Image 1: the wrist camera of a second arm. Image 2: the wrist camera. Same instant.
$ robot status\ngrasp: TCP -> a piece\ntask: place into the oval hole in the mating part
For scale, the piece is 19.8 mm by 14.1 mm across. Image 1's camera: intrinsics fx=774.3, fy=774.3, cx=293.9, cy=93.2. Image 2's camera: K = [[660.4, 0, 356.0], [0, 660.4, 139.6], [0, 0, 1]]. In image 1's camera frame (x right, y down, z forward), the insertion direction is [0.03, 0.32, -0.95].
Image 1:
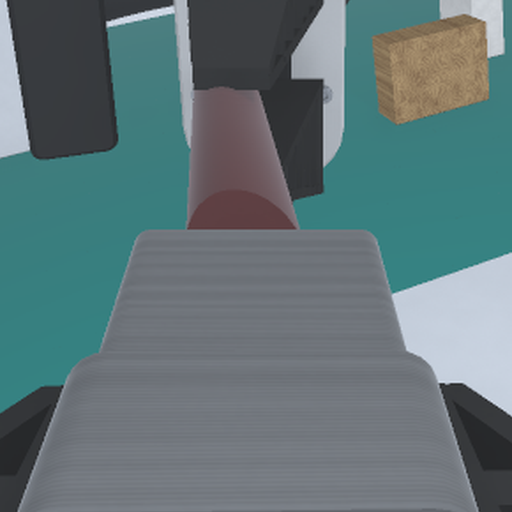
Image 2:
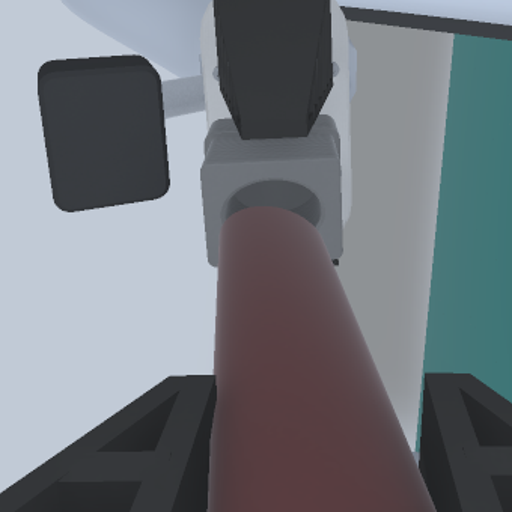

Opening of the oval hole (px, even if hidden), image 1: (256, 355)
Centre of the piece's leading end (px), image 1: (248, 262)
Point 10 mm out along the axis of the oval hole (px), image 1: (257, 298)
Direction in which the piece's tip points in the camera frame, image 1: [0.11, 0.24, -0.97]
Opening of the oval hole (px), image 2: (273, 213)
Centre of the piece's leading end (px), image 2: (273, 245)
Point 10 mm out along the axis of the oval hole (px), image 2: (272, 233)
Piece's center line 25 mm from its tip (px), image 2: (284, 304)
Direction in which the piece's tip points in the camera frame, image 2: [-0.19, -0.18, 0.96]
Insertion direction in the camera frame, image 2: [-0.11, -0.27, 0.96]
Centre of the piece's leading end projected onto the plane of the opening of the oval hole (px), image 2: (274, 208)
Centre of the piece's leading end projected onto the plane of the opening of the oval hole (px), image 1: (244, 357)

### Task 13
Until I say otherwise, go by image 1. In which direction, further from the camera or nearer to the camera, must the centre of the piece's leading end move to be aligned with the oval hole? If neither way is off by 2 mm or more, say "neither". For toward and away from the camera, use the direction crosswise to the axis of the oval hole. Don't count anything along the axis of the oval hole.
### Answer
neither

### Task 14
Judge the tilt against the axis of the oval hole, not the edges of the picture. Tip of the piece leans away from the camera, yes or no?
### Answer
No

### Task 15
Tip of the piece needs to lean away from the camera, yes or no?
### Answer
Yes

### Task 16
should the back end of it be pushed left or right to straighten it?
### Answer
right

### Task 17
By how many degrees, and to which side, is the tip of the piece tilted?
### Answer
4° to the right

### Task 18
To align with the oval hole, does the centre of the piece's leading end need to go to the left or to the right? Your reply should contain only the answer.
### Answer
Right

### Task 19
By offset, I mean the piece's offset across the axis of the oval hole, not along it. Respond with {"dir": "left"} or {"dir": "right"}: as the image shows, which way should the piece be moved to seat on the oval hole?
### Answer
{"dir": "right"}

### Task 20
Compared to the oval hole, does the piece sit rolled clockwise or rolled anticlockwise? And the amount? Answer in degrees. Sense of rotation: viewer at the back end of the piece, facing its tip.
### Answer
Clockwise, 24°

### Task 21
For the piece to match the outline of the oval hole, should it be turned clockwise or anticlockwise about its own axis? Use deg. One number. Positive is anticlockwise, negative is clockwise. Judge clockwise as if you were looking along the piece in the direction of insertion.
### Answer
24

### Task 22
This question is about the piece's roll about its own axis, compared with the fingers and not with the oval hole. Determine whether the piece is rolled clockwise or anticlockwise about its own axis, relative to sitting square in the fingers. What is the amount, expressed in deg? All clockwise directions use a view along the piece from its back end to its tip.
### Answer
Clockwise, 22°

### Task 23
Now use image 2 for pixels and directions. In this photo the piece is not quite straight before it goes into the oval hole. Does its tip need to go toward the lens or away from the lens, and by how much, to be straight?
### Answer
Toward the lens, 5°

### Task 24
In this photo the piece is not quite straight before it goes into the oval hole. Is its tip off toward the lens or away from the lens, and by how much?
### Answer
Away from the lens, 5°
